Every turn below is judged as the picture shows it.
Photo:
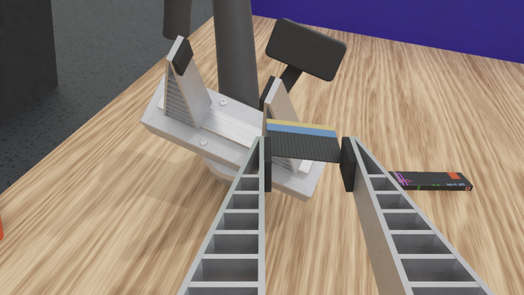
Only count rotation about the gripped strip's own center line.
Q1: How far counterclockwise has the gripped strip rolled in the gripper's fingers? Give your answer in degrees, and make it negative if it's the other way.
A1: -7
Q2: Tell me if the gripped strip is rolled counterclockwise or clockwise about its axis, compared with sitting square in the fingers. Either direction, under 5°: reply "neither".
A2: Clockwise
